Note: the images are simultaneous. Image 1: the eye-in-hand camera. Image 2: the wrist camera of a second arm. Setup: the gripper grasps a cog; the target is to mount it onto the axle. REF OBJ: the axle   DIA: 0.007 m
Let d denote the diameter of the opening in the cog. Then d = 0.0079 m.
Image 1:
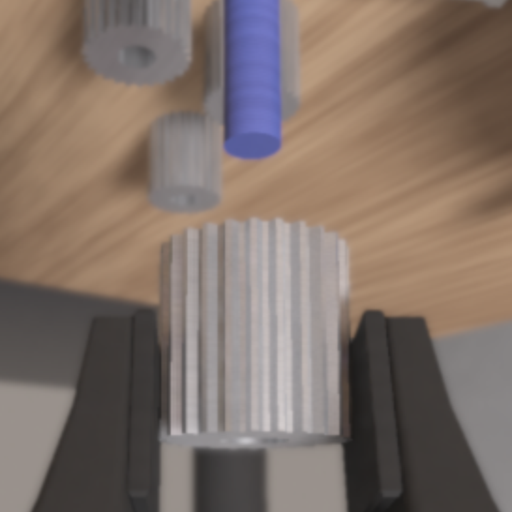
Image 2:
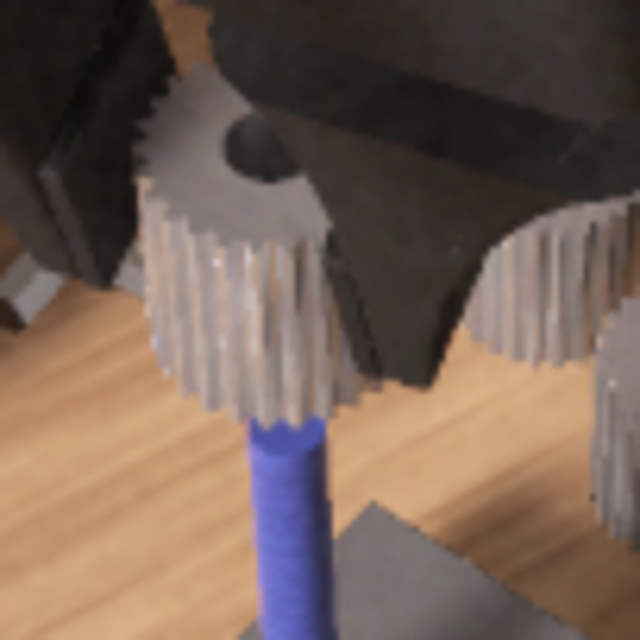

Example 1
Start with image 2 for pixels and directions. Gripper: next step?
It's lined up and straight, so slide it straight on.
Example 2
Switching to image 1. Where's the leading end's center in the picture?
(253, 253)
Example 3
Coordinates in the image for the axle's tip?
(252, 146)
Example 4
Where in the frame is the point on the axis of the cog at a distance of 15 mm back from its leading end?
(253, 377)
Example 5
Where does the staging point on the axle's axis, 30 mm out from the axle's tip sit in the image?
(254, 391)
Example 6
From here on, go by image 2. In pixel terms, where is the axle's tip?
(286, 423)
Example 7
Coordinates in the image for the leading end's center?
(282, 324)
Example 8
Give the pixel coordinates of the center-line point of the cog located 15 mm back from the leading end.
(275, 206)
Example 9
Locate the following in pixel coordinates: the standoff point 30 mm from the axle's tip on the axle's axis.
(272, 194)
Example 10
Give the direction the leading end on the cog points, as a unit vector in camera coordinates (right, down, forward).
[-0.01, 0.63, 0.78]
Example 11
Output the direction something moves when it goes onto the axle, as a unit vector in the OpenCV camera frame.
[-0.01, 0.63, 0.77]
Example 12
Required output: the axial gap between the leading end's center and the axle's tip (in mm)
13
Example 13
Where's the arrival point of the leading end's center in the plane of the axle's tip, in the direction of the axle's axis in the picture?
(288, 422)
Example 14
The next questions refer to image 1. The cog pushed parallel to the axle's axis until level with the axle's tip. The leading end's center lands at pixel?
(252, 147)
